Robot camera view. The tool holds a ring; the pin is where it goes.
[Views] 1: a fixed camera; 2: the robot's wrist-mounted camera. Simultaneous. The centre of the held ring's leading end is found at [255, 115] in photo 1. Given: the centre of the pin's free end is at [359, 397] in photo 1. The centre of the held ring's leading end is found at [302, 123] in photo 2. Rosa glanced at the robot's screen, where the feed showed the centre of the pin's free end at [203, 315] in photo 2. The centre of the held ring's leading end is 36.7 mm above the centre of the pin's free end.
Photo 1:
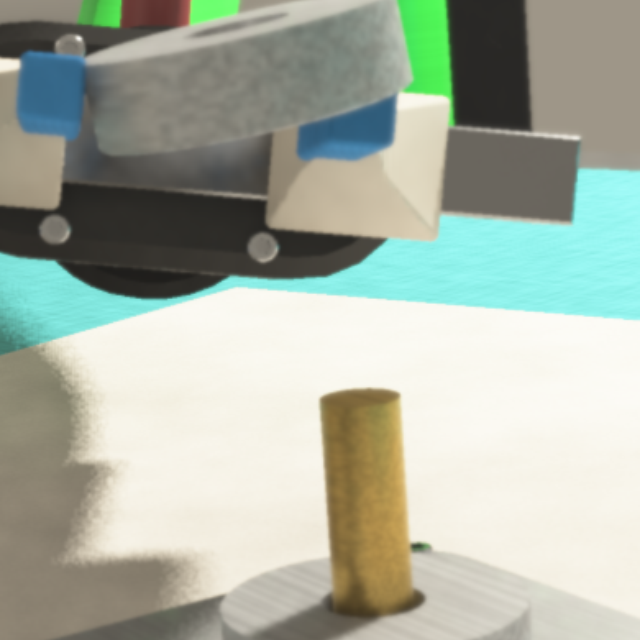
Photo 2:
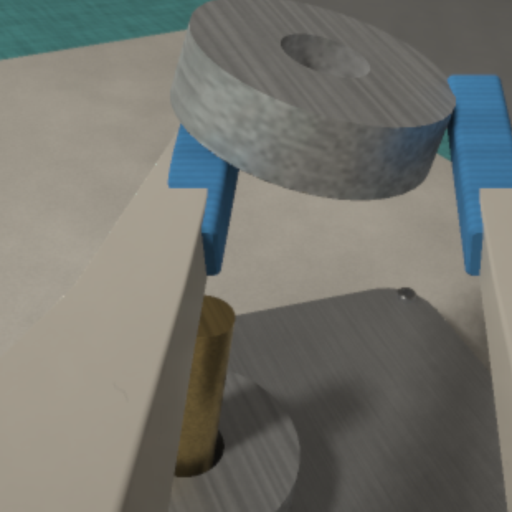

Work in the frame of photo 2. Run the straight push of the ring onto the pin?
No. Swing the ring's top 8.0° left, pivoting on its bottom. Move the ring 10.5 mm left. Then push it straight on.
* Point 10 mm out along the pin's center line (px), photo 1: [354, 319]
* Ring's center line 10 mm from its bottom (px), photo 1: [237, 35]
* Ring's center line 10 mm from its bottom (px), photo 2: [323, 62]
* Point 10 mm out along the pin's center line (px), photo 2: [210, 262]
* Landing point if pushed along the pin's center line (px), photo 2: [267, 327]
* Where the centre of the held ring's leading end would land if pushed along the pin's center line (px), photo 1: [276, 403]
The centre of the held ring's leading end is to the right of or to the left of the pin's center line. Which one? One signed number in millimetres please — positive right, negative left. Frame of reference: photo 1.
-10.5
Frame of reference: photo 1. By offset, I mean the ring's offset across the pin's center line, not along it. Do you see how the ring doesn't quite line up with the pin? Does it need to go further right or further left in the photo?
It needs to go further right.
